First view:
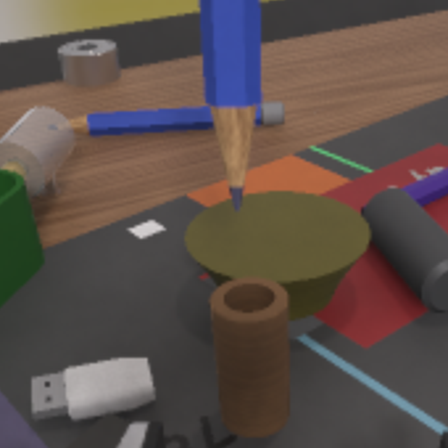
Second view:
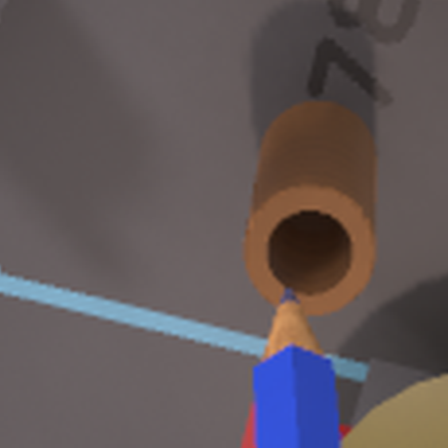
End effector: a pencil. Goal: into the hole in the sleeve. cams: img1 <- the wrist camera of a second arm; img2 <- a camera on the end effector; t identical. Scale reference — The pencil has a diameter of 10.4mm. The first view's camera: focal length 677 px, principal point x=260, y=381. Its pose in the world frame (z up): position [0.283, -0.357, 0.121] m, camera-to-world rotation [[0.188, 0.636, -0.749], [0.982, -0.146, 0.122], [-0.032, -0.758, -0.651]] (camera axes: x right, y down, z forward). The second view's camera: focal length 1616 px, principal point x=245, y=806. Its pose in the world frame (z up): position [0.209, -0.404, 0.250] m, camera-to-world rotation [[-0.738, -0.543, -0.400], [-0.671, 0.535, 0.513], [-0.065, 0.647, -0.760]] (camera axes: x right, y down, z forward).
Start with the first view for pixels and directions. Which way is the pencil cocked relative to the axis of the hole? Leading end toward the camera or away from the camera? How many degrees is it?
Toward, 9 deg

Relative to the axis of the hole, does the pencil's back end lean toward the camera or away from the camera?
Away

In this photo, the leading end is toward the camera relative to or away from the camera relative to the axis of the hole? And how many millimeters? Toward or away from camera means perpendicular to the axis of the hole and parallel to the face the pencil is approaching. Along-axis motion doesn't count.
Toward, 4.8 mm

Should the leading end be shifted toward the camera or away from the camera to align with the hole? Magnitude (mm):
Away, 4.8 mm

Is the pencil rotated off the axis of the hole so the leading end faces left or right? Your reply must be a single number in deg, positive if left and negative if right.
1

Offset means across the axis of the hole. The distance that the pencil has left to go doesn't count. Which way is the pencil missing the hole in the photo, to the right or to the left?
It's missing it to the left.

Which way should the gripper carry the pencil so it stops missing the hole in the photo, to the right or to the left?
It should carry it to the right.
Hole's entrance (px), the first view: x=249, y=297
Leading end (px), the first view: x=237, y=210
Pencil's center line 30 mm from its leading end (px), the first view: x=231, y=41
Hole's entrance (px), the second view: x=309, y=253
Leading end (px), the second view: x=288, y=291
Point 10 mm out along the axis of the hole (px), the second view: x=307, y=283
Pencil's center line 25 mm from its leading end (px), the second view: x=296, y=409
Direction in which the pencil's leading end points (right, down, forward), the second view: [-0.02, -0.74, 0.67]
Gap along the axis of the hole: 23.8 mm
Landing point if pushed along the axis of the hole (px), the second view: x=296, y=218
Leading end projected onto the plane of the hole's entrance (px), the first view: x=243, y=310
